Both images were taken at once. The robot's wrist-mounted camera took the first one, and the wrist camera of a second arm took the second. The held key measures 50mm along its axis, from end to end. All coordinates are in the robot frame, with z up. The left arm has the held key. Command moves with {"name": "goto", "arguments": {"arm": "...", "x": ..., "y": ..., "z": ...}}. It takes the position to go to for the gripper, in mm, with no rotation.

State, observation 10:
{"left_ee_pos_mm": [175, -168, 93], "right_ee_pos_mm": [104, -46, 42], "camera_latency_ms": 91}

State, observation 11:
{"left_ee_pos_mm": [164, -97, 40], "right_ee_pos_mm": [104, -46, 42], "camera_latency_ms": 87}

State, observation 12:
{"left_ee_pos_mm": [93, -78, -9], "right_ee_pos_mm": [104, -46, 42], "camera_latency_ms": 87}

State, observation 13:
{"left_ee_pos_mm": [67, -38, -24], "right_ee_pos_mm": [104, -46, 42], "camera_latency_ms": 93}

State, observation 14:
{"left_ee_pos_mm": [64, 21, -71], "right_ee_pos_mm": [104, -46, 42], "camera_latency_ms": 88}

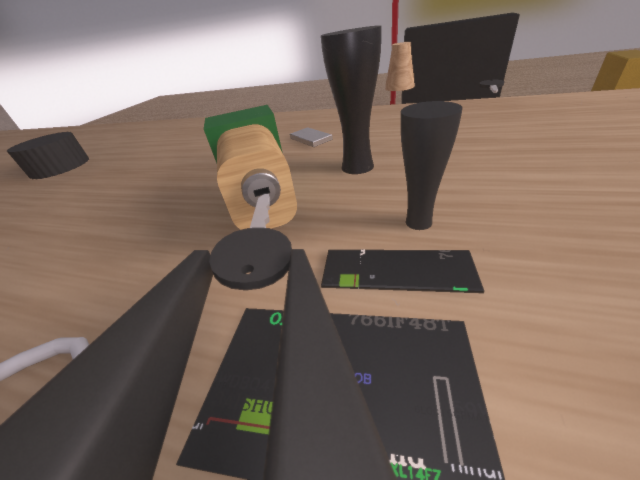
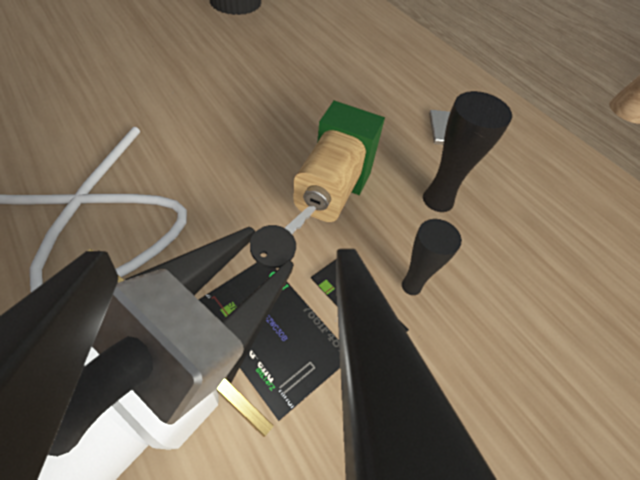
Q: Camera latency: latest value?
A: 88 ms
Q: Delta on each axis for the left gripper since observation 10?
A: [-111, 189, -164]
